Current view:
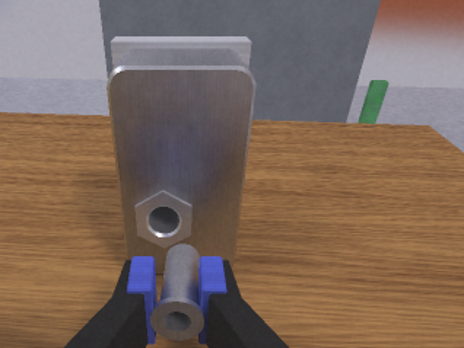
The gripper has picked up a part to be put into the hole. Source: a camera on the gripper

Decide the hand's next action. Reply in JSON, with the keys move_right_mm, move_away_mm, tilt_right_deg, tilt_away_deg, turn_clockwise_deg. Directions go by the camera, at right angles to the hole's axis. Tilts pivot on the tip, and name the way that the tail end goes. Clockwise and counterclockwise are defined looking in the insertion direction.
{"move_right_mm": -7.7, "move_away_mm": -2.4, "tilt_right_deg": 4, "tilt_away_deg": 1, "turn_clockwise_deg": 0}
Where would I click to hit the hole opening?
[163, 221]
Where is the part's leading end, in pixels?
[183, 257]
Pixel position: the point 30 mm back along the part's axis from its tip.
[177, 313]
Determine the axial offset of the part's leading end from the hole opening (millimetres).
21.2 mm
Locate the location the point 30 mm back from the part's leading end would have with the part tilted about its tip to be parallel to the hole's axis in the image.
[183, 314]
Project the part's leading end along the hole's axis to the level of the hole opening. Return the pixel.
[182, 227]
